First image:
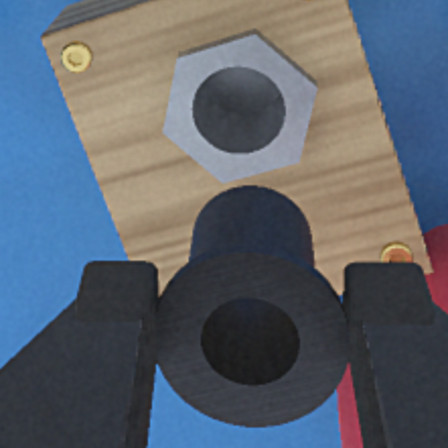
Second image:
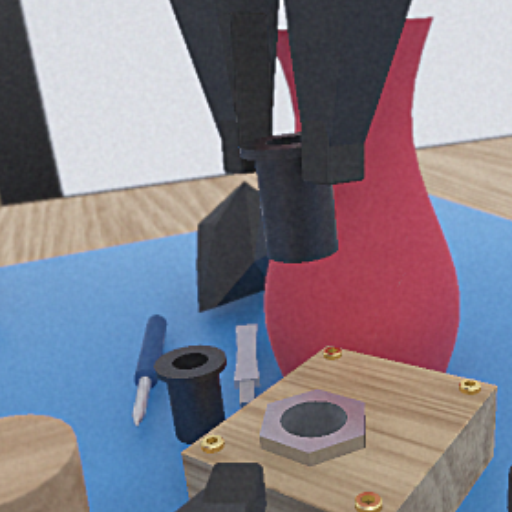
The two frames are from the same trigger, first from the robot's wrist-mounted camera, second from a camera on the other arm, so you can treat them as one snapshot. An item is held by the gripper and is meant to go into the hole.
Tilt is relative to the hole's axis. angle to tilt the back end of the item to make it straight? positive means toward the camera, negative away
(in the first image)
-2°

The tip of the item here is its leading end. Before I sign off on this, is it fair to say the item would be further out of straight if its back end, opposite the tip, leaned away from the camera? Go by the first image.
No

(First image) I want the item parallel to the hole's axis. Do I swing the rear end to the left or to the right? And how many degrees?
left, 1 degree

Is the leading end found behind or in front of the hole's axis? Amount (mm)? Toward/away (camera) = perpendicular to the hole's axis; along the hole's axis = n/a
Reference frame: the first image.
behind, 3 mm

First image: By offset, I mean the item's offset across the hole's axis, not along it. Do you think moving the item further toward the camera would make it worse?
No
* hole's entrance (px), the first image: [238, 110]
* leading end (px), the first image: [251, 240]
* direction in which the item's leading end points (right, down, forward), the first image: [0.14, -0.26, 0.96]
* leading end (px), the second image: [303, 251]
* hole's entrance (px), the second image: [313, 418]
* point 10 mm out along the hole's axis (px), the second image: [310, 382]
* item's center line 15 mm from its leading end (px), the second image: [295, 186]
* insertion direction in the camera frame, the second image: [0.08, 0.92, 0.39]
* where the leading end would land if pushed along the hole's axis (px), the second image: [315, 408]
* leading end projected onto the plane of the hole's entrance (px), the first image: [258, 127]
